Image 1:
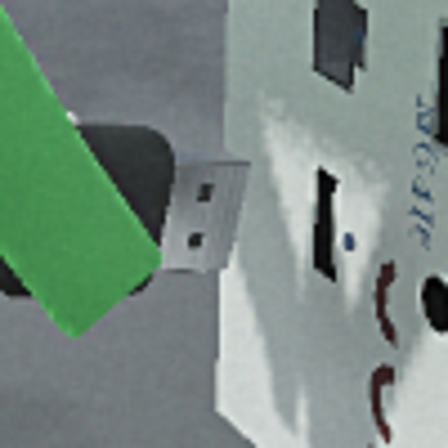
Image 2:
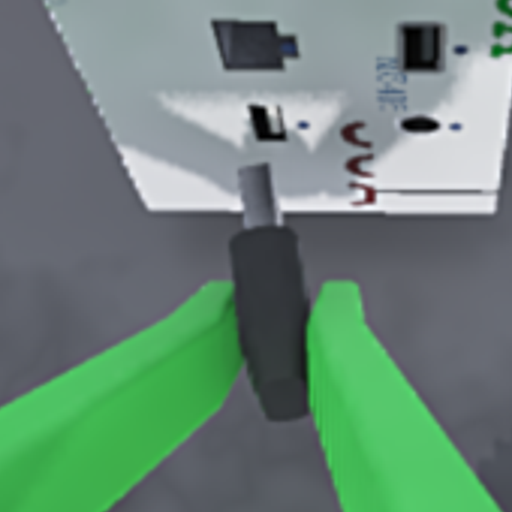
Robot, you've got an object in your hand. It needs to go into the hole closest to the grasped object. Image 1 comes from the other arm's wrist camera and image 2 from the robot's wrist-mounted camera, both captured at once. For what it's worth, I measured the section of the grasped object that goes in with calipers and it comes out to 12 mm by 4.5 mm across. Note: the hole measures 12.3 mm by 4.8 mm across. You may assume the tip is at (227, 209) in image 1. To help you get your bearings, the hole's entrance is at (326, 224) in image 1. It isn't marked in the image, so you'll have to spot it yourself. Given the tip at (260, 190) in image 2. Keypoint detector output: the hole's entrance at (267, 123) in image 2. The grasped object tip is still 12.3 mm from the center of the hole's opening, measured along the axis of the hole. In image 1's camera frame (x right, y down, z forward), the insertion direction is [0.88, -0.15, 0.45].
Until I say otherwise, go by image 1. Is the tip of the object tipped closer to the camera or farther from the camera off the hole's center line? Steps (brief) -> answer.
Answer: If it were straight, the object would be seen about 64° from end-on
It's seen about 49° from end-on
Its back end leans 64 - 49 = 15° closer to the camera, so its tip points farther from the camera
Answer: Farther
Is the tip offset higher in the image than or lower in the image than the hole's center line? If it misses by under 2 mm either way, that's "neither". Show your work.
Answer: Tip at (227, 209), hole at (326, 224)
Gap along the axis ≈ 12.3 mm
Pushed straight in, it lands at (327, 190)
Its miss has a component of 32.5 px up in the image
Scale that way ≈ 9.21 px/mm
Offset = 32.5 / 9.21 = 3.5 mm
Answer: Higher
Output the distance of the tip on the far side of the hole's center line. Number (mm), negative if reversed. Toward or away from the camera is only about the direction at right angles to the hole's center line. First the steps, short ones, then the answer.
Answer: Image 1: tip at (227, 209), hole at (326, 224)
Image 2: tip at (260, 190), hole at (267, 123)
Let g be the gap along the axis, d the offset away from image 1's camera, and s the offset downward in image 1
s ≈ -3.5 mm
In image 1 it looks 9.9 mm out along the axis: 0.88 g + 0.48 d = 9.9
In image 2 it looks -0.5 mm across the axis (right is positive): -0.83 d + 0.56 s = -0.5
Solving: g = 12.2 mm, d = -1.8 mm
Answer: -1.8
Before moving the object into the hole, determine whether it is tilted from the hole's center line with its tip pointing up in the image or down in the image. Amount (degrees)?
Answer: Down, 8°
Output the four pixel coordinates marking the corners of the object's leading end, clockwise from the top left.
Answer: (226, 149), (253, 162), (229, 270), (203, 256)
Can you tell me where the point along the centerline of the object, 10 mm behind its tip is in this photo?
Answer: (155, 209)
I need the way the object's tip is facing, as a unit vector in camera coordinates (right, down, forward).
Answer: [0.75, 0.02, 0.66]
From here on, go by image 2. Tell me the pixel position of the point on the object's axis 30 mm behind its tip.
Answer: (282, 376)
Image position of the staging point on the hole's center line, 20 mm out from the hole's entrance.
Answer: (259, 251)
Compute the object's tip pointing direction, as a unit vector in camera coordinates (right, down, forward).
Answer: [-0.18, -0.78, 0.60]
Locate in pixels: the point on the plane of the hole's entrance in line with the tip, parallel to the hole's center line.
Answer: (265, 111)
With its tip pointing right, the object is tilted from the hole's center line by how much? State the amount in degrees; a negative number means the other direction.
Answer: -8
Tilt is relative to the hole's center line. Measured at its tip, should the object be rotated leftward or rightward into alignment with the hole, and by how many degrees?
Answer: Rightward, 8°
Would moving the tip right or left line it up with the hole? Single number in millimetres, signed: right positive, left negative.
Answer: +0.5
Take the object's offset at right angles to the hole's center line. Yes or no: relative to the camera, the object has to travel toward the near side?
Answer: No
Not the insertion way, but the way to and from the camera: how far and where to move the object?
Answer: 3.9 mm farther from the camera
